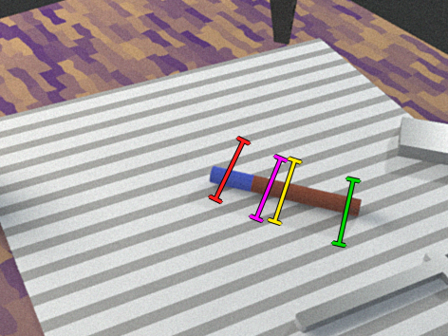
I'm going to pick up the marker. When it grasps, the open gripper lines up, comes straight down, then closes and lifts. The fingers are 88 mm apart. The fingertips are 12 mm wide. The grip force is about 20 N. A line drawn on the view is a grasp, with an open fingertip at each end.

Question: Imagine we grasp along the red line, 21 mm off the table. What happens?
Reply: The fingers miss it, and close on air.
